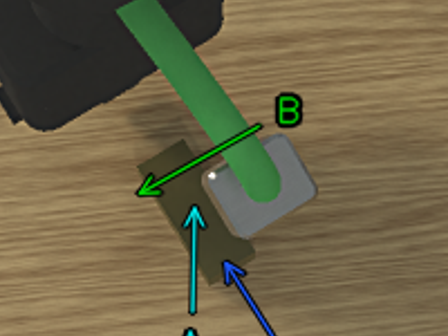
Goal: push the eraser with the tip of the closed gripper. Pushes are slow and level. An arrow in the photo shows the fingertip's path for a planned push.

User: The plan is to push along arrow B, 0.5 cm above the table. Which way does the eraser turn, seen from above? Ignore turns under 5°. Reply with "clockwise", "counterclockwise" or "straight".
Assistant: counterclockwise

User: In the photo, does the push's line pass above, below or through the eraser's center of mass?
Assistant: Above it

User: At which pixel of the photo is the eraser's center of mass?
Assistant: [196, 212]

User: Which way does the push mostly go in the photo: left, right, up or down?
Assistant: left

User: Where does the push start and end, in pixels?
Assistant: From [259, 126] to [139, 193]
